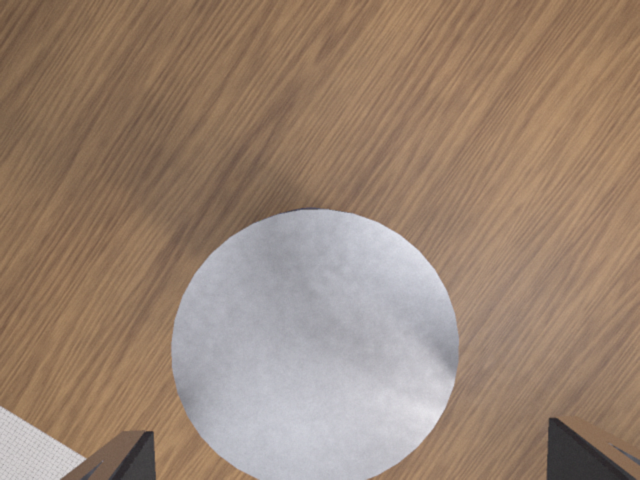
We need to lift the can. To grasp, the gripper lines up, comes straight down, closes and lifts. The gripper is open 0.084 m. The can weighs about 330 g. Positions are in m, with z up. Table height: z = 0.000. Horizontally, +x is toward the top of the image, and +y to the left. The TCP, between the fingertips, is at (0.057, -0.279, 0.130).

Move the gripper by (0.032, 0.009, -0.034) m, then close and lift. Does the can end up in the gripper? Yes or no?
Yes

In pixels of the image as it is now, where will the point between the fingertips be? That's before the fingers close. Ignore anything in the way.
(311, 278)

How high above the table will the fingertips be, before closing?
0.095 m

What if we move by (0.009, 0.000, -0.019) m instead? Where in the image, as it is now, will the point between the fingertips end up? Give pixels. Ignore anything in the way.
(345, 377)

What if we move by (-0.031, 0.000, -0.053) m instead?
(335, 446)

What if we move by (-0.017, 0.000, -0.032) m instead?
(340, 444)

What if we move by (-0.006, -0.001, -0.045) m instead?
(340, 388)

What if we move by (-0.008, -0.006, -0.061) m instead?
(350, 374)
